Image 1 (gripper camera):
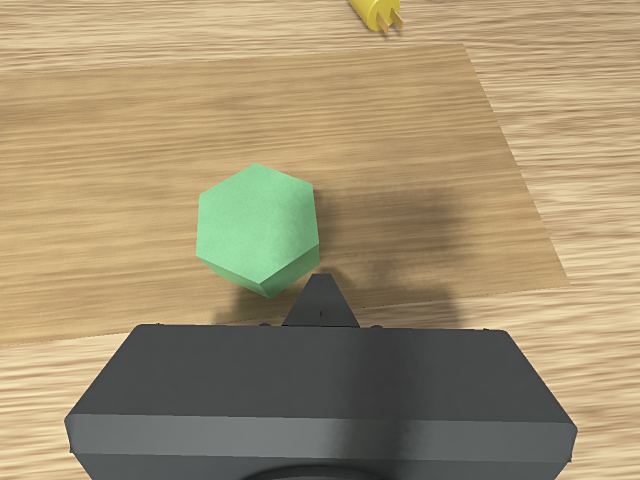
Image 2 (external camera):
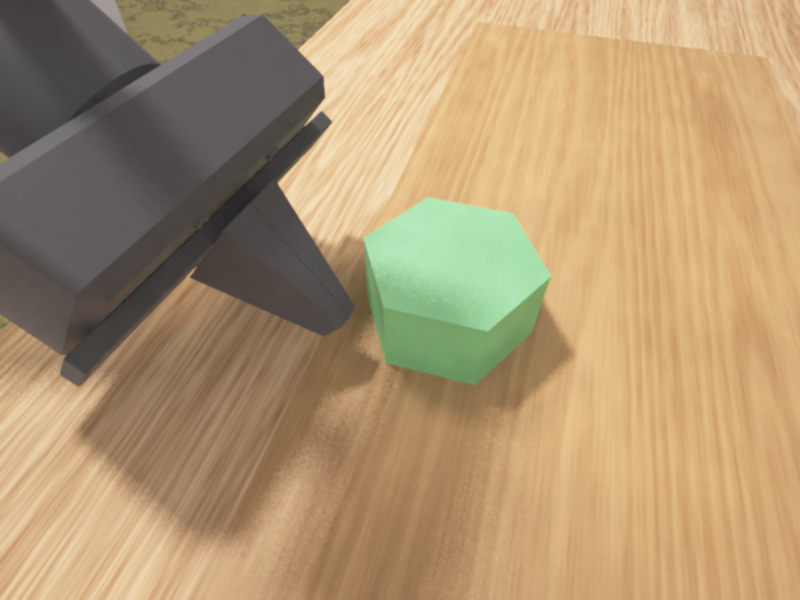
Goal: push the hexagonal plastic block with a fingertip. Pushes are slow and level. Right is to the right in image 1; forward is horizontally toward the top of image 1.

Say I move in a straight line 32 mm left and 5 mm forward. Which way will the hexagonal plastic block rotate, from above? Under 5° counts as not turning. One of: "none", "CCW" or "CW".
CW

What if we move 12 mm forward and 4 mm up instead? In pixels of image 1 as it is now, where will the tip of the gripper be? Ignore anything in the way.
(321, 259)
